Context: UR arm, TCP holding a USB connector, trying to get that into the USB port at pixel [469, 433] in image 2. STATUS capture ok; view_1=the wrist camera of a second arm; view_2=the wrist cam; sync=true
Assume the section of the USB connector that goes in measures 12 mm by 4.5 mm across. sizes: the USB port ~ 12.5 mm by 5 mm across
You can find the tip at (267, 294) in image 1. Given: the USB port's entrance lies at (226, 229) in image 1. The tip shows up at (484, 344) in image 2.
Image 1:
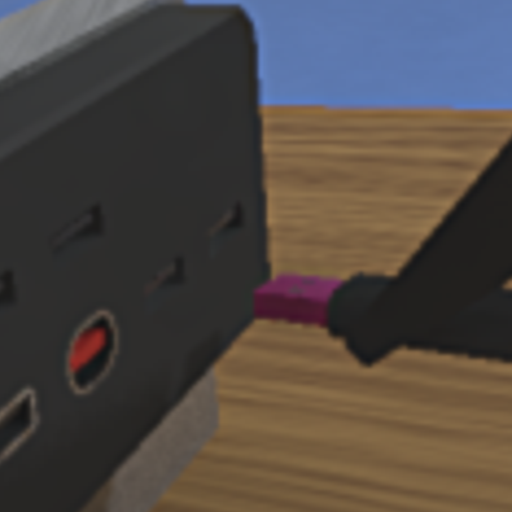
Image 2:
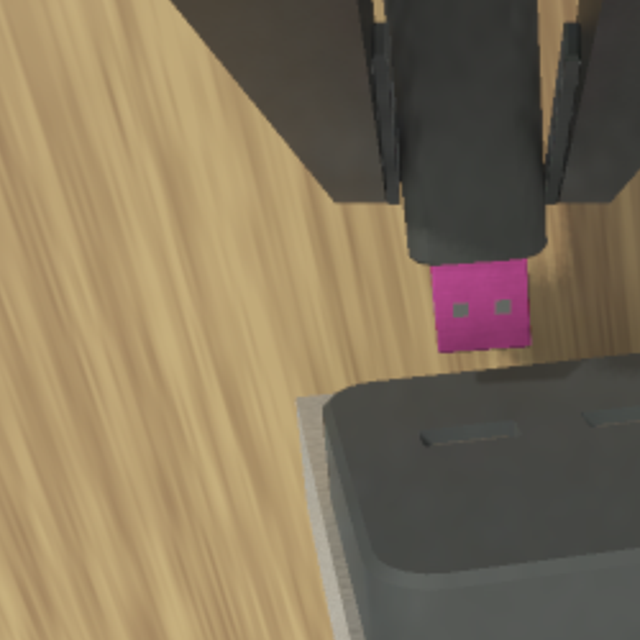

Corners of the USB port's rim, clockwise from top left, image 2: (417, 430), (513, 419), (522, 435), (423, 446)
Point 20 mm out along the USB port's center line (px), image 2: (464, 277)
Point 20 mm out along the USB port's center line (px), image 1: (347, 245)
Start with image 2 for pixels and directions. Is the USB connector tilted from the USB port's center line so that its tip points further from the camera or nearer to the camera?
Further
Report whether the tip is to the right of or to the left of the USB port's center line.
Right
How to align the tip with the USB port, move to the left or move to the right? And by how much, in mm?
Left, 2.2 mm
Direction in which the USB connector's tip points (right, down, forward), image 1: [-0.81, -0.07, 0.58]
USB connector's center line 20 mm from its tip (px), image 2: (473, 189)
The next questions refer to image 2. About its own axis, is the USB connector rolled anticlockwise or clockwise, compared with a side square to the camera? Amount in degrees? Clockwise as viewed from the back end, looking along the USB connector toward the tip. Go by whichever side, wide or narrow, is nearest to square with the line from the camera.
0°
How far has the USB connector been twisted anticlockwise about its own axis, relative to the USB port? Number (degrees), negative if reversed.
-11
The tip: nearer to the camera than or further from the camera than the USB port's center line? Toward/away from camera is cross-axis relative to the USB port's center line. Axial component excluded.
Further
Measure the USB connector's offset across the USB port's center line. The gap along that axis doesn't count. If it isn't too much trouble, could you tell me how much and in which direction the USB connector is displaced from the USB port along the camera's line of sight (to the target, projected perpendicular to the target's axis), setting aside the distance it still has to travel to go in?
9.3 mm away from the camera
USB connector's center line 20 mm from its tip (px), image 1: (397, 310)
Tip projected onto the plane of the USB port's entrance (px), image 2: (485, 404)
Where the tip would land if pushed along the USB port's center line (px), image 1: (219, 286)
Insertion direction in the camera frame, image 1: [-0.79, -0.11, 0.61]
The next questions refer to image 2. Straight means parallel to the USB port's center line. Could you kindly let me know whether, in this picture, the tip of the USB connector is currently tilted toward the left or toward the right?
The tip is tilted toward the right.
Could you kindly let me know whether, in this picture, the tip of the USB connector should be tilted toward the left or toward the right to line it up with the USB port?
The tip should be tilted toward the left.
